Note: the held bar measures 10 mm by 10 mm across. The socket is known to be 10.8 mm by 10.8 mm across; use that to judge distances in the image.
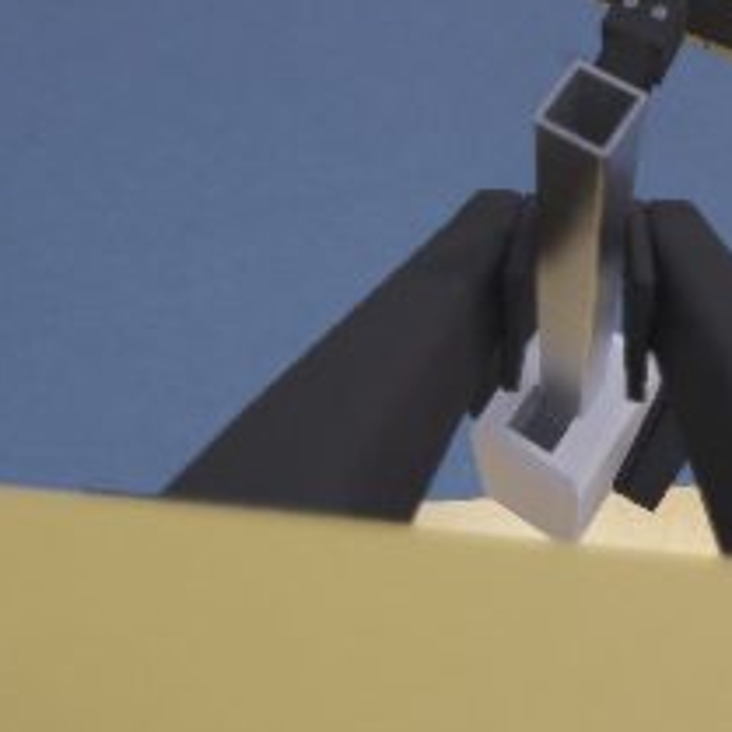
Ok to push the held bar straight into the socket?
Not yet. Shift the held bar 5.8 mm left and 5.3 mm closer to the camera. Then guide it straight in.

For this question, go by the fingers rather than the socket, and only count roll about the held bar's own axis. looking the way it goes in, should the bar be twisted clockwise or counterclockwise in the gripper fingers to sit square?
counterclockwise
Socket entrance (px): (543, 418)
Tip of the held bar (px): (573, 386)
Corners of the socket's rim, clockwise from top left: (534, 383), (579, 410), (551, 454), (506, 426)
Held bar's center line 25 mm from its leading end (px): (575, 344)
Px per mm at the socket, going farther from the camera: 4.8
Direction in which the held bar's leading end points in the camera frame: [0.09, 0.45, 0.89]
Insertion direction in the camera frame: [0.09, 0.45, 0.89]
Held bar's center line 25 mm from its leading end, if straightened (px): (575, 344)
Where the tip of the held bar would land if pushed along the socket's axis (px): (572, 394)
